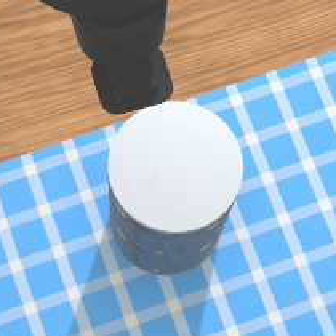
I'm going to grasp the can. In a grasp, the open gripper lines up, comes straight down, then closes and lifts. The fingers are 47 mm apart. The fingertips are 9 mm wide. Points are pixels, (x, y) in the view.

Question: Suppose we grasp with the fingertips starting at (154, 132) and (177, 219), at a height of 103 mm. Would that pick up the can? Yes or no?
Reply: No
